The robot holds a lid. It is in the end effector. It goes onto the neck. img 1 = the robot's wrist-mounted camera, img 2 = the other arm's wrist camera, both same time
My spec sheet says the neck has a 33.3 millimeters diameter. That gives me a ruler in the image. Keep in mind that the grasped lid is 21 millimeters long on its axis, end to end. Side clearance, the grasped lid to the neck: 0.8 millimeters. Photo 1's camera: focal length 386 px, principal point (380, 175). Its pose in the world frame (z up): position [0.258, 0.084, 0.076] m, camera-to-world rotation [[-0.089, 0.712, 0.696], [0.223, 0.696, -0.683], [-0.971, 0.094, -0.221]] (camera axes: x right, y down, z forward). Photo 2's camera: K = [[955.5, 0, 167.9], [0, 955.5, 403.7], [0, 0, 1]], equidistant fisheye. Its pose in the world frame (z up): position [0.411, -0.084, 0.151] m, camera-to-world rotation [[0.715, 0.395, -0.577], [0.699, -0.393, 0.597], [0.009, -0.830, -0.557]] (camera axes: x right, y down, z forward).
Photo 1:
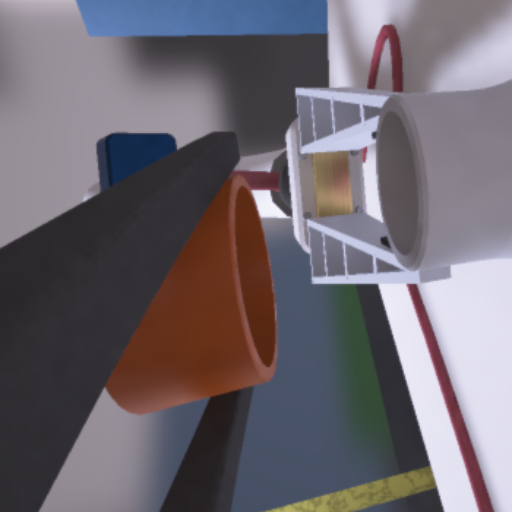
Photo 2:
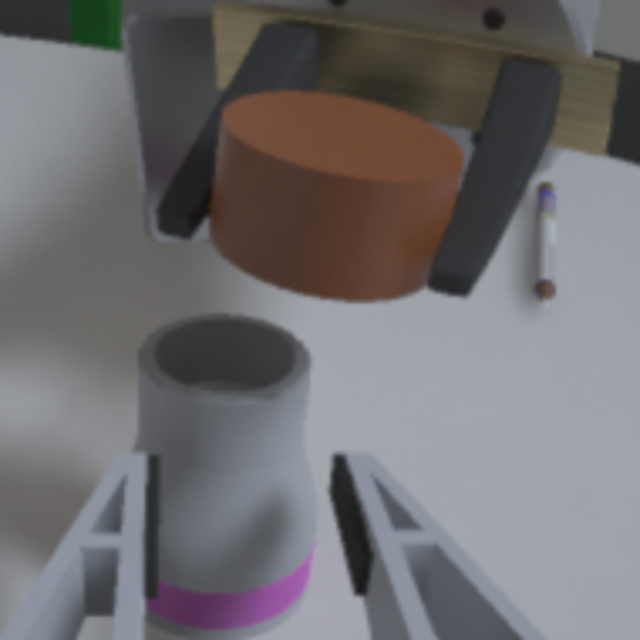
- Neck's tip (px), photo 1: (394, 183)
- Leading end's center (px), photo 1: (258, 272)
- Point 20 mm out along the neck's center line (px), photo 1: (287, 194)
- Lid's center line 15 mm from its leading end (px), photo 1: (178, 289)
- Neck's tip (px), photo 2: (225, 353)
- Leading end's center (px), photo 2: (323, 244)
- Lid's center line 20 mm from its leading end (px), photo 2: (343, 134)
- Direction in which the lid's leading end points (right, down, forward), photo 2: [-0.09, 0.80, 0.59]
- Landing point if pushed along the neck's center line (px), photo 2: (310, 379)
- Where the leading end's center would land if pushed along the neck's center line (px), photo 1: (390, 253)
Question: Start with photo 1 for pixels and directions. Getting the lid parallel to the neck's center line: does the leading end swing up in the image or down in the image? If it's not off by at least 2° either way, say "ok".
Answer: Down
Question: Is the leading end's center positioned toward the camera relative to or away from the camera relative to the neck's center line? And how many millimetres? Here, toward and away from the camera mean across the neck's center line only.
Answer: Away, 11 mm
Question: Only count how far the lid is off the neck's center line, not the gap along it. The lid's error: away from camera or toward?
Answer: Away from the camera.
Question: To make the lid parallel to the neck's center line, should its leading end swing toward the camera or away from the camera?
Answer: Away
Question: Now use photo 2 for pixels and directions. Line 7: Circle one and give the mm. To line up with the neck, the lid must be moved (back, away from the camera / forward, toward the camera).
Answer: Back, away from the camera, 7 mm
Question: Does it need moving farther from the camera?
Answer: Yes.
